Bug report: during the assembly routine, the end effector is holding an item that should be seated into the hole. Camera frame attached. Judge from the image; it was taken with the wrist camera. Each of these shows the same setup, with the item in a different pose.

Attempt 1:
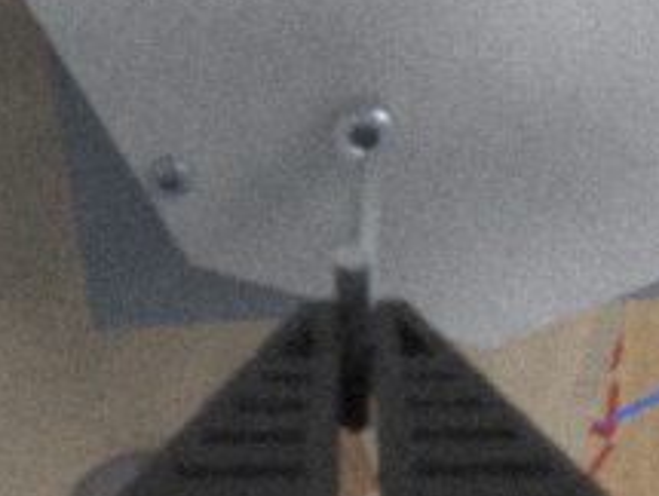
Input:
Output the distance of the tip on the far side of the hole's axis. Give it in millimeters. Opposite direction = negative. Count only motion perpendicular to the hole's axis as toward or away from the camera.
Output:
-1.1
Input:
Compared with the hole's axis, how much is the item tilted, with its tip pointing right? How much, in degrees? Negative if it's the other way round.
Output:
2
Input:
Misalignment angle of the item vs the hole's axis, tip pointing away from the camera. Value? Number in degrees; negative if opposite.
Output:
0
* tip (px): (365, 164)
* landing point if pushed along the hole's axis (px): (364, 131)

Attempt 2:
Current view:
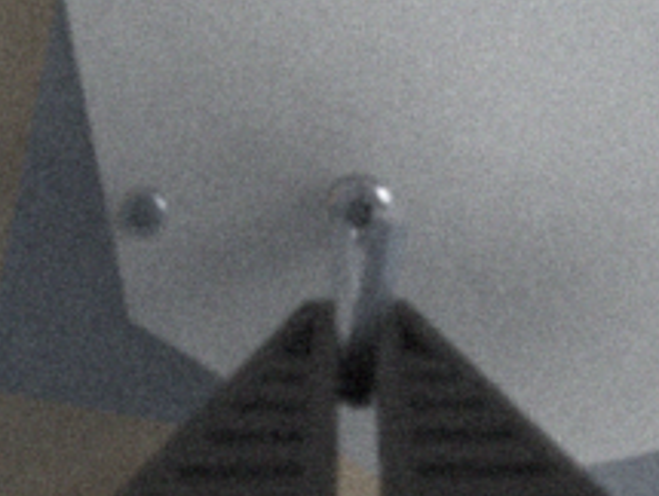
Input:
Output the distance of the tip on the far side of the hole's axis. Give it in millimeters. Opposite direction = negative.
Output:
0.2
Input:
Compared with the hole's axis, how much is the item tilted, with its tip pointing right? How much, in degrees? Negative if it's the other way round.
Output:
1
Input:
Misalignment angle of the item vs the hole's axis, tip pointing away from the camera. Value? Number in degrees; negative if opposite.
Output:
0
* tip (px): (339, 227)
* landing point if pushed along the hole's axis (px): (338, 221)

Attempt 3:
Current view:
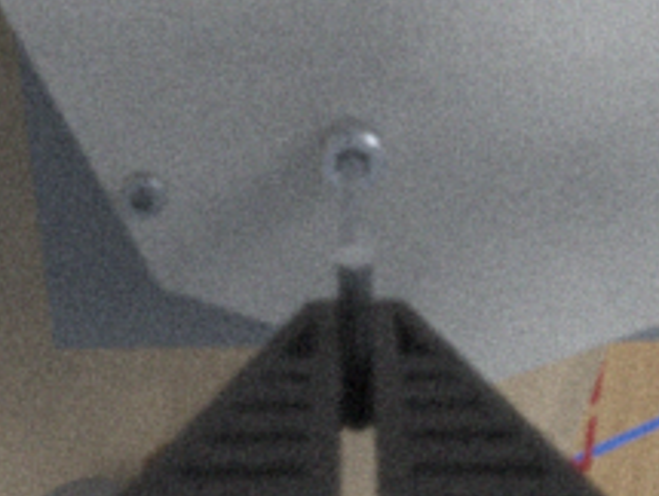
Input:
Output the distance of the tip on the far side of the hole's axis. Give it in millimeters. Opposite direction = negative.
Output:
0.0
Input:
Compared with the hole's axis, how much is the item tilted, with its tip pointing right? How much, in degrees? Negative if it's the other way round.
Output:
0
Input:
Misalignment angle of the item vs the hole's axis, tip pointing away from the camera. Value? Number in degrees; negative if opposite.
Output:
0
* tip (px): (352, 165)
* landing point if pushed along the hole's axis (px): (352, 165)
